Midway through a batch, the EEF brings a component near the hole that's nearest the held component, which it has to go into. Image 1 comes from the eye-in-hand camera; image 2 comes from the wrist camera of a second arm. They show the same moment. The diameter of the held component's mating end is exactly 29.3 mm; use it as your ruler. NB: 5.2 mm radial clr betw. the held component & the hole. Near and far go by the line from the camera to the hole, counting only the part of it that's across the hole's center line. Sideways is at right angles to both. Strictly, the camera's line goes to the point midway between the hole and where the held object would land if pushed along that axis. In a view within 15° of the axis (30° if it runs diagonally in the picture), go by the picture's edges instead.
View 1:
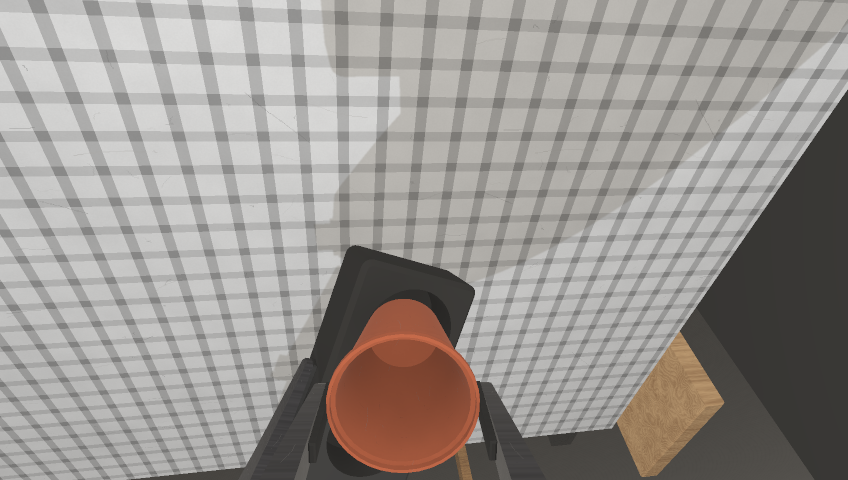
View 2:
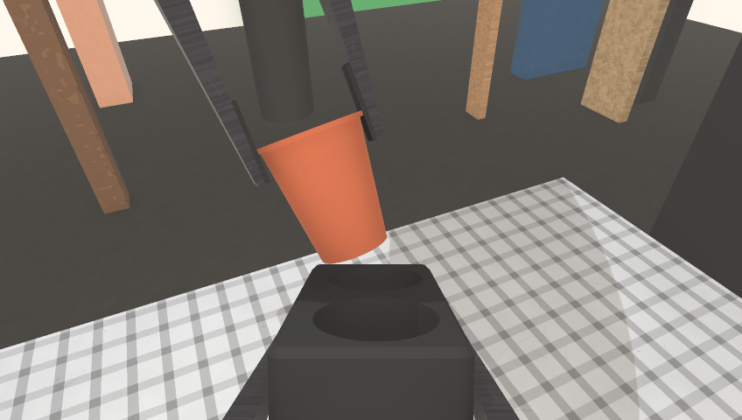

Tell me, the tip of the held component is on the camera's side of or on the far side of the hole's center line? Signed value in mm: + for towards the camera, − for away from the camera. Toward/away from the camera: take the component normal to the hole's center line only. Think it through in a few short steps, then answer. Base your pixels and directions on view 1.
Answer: View 1: leading end at (403, 334), hole at (408, 334)
View 2: leading end at (354, 247), hole at (374, 277)
Let g be the gap along the axis, d the offset away from view 1's camera, and s the offset to the right in view 1
s ≈ -1.5 mm
In view 1 it looks -1.4 mm out along the axis: 0.54 g + 0.84 d + 0.01 s = -1.4
In view 2 it looks 12.5 mm out along the axis: 0.97 g - 0.13 d + 0.22 s = 12.5
Solving: g = 12.0 mm, d = -9.3 mm
=> 9.3
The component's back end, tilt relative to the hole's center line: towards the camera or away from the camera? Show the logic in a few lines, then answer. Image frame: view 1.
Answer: Leading end at (403, 334)
50 mm back along its center line: (403, 401)
If it were straight, that would be at (461, 398)
The difference has a component of 31.5 px towards the camera
At about 2.63 px/mm, that's 31.5 / 2.63 = 12.0 mm
Its back end leans asin(12.0 / 50) = 14° that way, so its leading end points away from the camera
=> towards
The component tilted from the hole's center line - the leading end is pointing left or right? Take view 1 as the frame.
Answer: right
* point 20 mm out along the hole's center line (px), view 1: (427, 354)
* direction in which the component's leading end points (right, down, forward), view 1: [-0.04, -0.23, 0.97]
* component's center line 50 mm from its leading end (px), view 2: (310, 135)
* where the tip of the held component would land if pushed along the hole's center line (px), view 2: (354, 275)
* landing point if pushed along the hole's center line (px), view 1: (393, 322)
